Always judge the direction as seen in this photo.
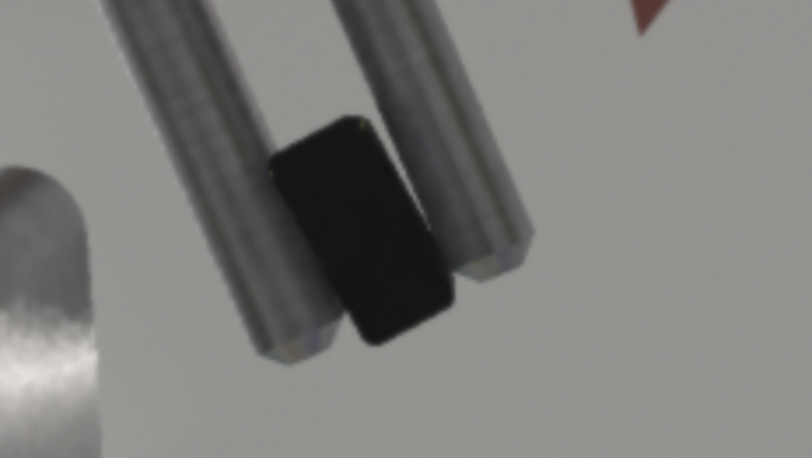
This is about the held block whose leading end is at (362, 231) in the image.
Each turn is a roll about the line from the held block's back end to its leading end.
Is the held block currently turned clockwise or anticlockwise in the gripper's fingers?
Anticlockwise
